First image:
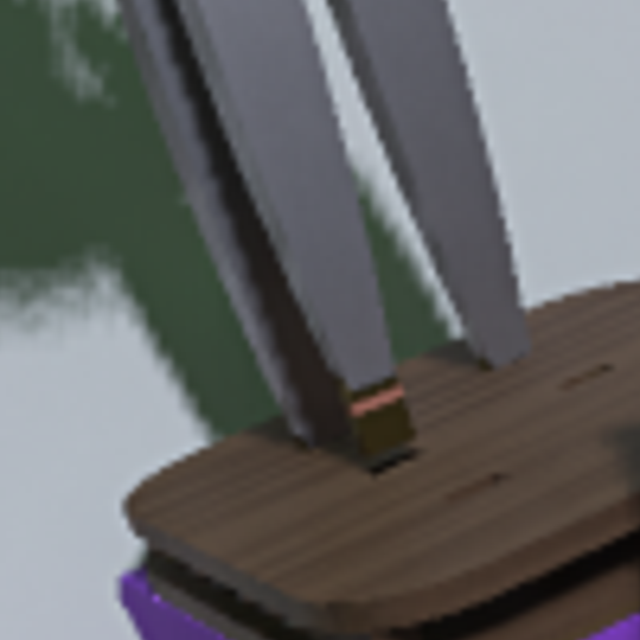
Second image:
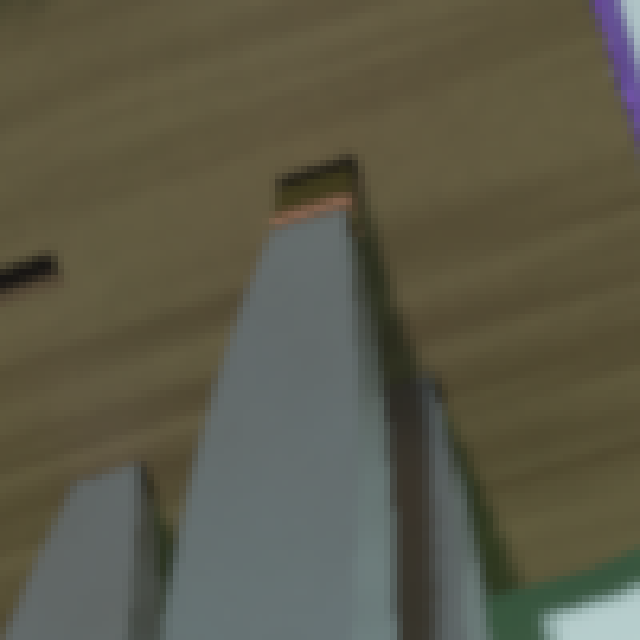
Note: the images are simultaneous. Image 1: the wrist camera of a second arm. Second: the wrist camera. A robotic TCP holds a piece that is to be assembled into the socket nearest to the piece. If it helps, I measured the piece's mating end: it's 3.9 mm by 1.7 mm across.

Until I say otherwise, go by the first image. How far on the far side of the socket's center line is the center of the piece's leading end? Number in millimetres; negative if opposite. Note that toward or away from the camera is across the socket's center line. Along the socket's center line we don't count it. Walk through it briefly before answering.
The first image: tip at (389, 447), socket at (394, 462)
The second image: tip at (319, 192), socket at (320, 184)
Let g be the gap along the axis, d the offset away from the first image's camera, and s the offset to the right in the first image
s ≈ 0.0 mm
In the first image it looks 1.1 mm out along the axis: 0.97 g + 0.26 d = 1.1
In the second image it looks 0.4 mm out along the axis: 0.39 g + 0.92 d + 0.07 s = 0.4
Solving: g = 1.1 mm, d = -0.1 mm
Answer: -0.1

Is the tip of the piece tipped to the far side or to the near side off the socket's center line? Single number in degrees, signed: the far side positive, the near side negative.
-4

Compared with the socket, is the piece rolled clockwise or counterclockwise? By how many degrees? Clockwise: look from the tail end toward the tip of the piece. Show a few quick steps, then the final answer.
Across its tip, its midline runs from (365, 457) to (413, 437)
Matched to the socket, that would run from (365, 457) to (413, 437)
So it's rolled about 0°
Answer: 0°
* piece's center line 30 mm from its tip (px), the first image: (255, 44)
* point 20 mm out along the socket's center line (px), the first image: (304, 196)
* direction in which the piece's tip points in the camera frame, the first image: [0.31, 0.95, -0.04]
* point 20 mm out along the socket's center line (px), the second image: (303, 362)
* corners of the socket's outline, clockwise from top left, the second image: (272, 179), (354, 153), (367, 190), (287, 215)
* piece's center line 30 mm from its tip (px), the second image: (288, 532)
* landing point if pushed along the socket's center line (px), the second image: (320, 183)
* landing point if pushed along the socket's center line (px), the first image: (394, 462)
